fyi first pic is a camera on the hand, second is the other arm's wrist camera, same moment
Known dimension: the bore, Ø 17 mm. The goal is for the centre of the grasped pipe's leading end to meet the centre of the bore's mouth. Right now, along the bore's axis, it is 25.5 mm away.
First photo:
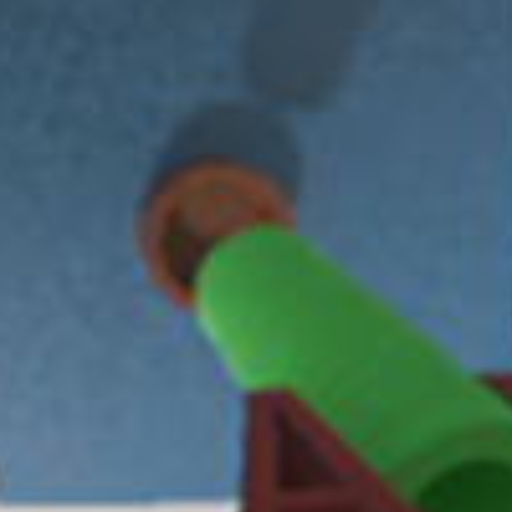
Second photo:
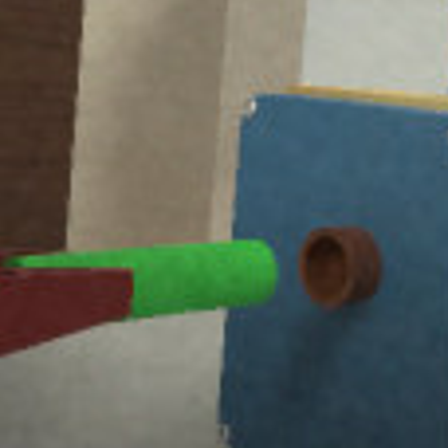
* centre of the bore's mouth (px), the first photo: (219, 242)
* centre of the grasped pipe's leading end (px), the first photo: (263, 292)
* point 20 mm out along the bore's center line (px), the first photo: (249, 275)
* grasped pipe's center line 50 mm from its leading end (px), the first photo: (389, 435)
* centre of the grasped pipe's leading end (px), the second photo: (255, 271)
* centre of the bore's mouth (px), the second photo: (326, 267)
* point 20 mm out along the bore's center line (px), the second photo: (272, 273)
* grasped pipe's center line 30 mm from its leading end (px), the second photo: (161, 281)
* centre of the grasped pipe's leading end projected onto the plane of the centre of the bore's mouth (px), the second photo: (324, 264)
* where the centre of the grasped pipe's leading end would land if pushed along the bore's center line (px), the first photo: (223, 247)

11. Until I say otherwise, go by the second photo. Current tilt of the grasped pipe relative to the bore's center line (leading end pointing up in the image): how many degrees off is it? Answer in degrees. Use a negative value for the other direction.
0

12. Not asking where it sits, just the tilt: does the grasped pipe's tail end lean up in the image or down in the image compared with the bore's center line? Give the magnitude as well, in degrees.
0°

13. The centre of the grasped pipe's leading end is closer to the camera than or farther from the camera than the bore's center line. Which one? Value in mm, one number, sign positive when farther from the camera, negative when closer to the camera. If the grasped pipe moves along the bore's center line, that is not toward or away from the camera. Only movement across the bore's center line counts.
0.3
